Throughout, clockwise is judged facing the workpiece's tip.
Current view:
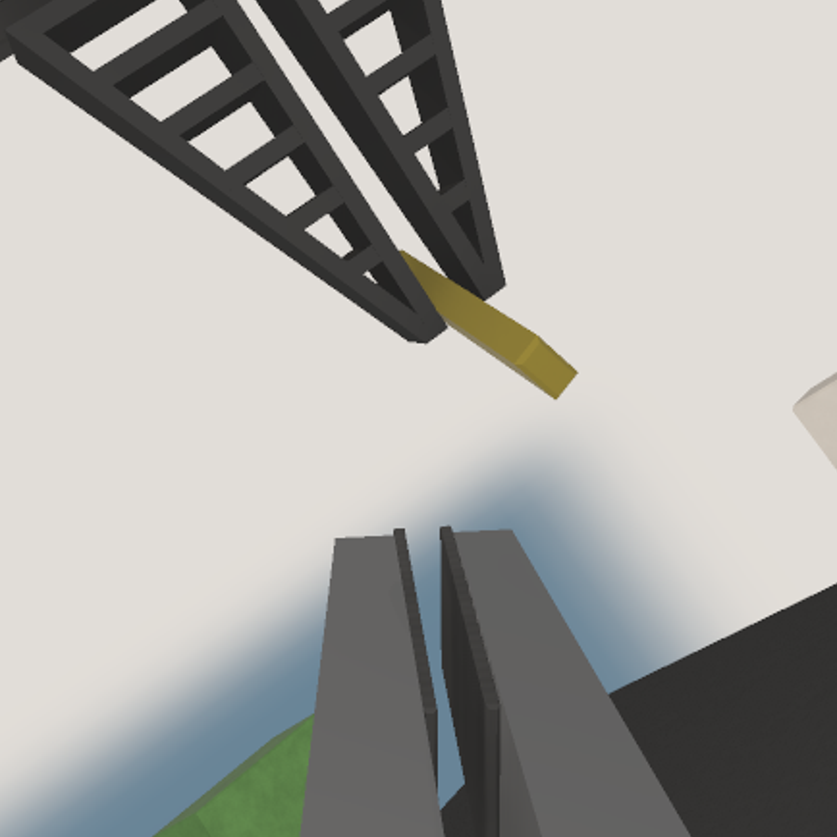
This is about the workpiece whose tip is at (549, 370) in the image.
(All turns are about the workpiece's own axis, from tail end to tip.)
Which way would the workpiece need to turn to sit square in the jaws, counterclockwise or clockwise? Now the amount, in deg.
clockwise, 18°
